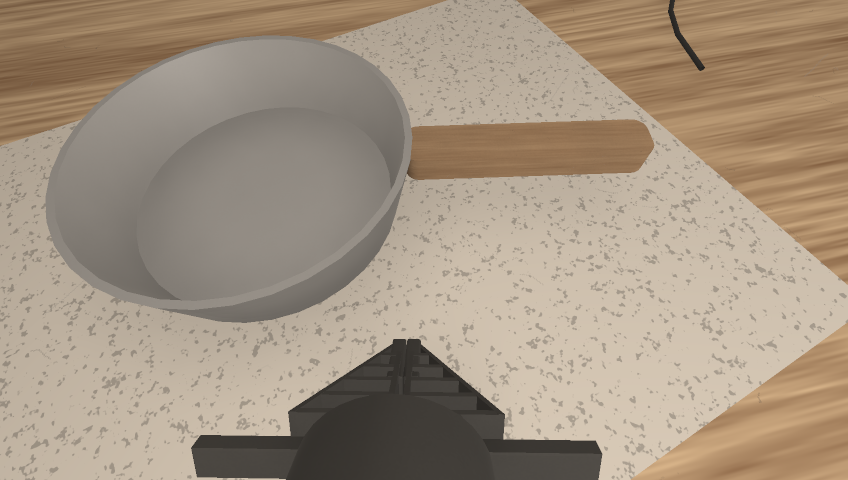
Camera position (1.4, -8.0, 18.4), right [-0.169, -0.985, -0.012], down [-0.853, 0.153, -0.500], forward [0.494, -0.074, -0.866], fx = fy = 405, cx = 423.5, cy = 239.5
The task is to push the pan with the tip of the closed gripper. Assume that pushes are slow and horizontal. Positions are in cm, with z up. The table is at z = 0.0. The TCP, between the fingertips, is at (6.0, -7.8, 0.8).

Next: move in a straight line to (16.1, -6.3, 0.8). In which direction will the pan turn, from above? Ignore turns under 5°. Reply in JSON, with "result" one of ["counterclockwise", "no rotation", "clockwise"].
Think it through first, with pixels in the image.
The push goes from (407, 353) to (352, 177).
In the image, it goes mostly up.
The center of mass is at (274, 181). Projected to the push's height, it's at (278, 189).
The push's line passes right of the center of mass.
Pushing up, right of the center of mass, turns it counterclockwise.
Answer: {"result": "counterclockwise"}

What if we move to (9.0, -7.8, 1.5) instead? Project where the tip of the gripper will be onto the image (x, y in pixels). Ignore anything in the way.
(396, 283)

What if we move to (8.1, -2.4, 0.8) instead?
(279, 327)

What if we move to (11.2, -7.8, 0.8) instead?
(391, 249)
